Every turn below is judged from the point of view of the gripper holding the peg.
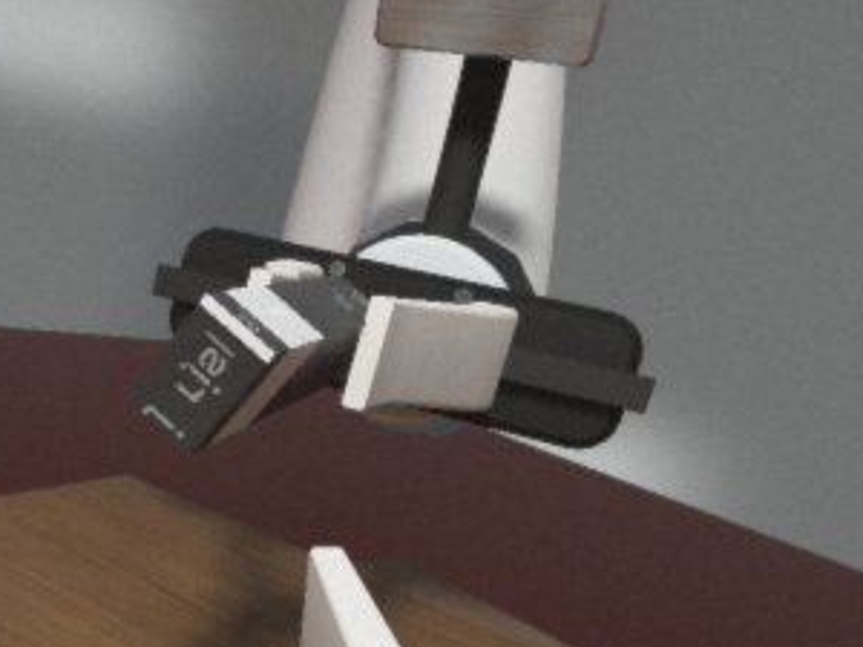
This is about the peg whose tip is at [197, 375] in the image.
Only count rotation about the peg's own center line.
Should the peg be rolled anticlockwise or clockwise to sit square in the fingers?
clockwise
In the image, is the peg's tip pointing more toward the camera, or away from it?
toward
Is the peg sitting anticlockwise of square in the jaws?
yes
